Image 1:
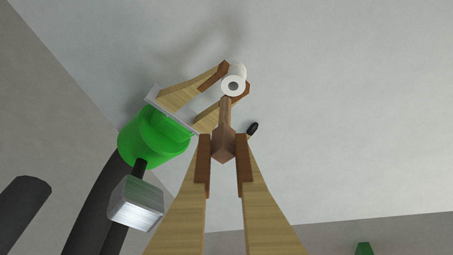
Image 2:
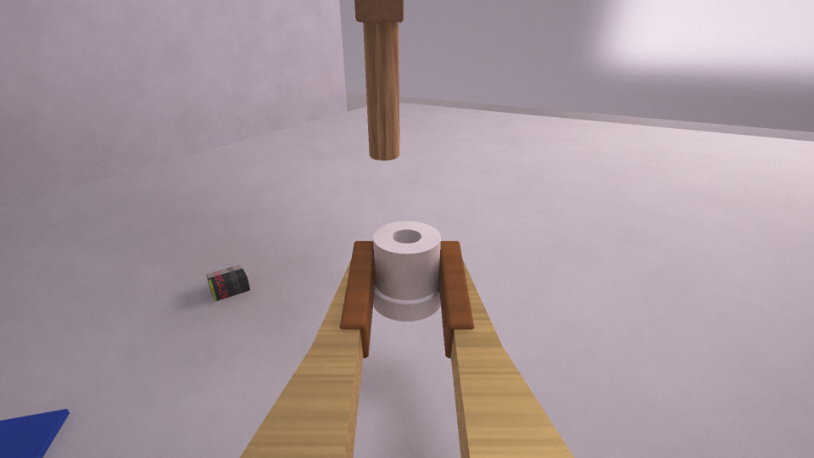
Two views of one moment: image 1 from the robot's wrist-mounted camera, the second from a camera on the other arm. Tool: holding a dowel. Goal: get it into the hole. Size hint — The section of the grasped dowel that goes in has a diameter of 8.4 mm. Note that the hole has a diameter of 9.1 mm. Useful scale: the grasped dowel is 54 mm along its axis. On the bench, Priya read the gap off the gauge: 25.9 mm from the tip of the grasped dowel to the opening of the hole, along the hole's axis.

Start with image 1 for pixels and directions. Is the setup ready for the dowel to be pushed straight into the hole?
No. Shift the dowel 5.5 mm to the right and 3.2 mm away from the viewer. Then push it straight in.
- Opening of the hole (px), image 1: [233, 86]
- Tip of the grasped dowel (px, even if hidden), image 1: [225, 100]
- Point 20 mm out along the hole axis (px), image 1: [233, 99]
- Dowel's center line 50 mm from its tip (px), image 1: [222, 150]
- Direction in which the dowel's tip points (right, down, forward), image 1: [0.03, -0.67, 0.74]
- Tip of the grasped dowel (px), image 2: [384, 156]
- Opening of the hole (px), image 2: [407, 236]
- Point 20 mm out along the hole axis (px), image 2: [407, 174]
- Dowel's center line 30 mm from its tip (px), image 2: [381, 34]
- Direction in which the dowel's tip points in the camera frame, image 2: [0.00, 0.89, 0.46]
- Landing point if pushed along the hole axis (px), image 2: [386, 238]
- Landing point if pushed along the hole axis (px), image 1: [226, 82]
